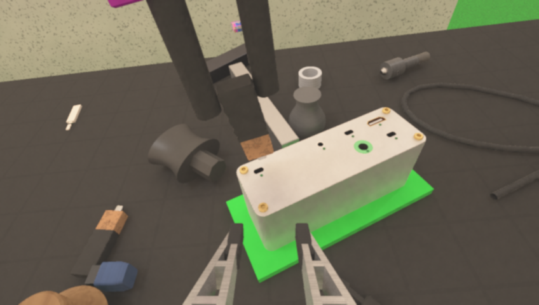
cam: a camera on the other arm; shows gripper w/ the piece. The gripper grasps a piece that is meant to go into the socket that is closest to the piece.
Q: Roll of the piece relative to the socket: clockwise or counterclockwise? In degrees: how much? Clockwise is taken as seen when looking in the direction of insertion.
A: Unclear from this view: somewhere between 27° clockwise and 5° counterclockwise. I'd look again from closer, or from another side.

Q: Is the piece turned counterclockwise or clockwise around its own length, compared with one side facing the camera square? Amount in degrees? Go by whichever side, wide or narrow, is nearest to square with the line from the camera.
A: Can't tell exactly from this view: somewhere between 25° clockwise and 7° counterclockwise. A closer look or another angle would help.

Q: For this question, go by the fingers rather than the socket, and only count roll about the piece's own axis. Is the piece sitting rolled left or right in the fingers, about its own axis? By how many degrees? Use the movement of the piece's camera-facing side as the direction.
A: Unclear from this view: somewhere between 31° left and 1° right. I'd look again from closer, or from another side.

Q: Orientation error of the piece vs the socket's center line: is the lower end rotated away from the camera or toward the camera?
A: Away

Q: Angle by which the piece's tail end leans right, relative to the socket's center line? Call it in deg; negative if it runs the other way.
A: -7

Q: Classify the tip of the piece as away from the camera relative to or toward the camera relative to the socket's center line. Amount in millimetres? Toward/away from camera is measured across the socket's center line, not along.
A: 0.7 mm away
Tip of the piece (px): [262, 157]
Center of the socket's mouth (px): [258, 170]
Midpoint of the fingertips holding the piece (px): [239, 103]
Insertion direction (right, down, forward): [0.10, 0.66, 0.74]
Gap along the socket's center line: 11.6 mm
